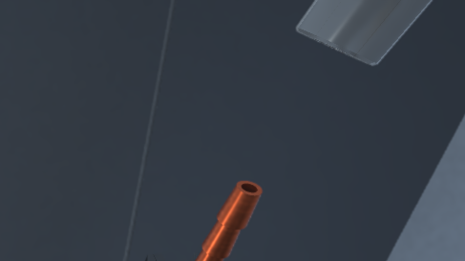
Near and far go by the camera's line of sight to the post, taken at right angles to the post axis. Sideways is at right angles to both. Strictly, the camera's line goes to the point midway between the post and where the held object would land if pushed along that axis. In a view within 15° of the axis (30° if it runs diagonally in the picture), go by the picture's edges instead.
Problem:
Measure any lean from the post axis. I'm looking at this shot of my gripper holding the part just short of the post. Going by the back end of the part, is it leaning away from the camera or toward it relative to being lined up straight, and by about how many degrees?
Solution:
Away from the camera, 15.5°

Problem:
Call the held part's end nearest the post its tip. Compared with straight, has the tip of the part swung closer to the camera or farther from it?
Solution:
closer

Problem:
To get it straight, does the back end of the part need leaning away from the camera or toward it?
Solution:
Toward the camera

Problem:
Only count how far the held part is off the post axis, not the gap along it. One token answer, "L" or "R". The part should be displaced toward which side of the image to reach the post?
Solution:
L

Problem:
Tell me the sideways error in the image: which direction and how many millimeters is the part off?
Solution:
Right, 1 mm

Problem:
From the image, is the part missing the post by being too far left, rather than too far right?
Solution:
No

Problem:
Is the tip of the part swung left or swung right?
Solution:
It's swung left.

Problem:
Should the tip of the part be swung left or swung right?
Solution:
It should be swung right.

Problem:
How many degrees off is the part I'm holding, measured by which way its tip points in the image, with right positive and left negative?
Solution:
-10.4°

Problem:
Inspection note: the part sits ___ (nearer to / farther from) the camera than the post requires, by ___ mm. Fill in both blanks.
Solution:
Farther from, 3 mm

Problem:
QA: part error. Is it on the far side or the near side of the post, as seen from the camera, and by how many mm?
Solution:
Far side, 3 mm
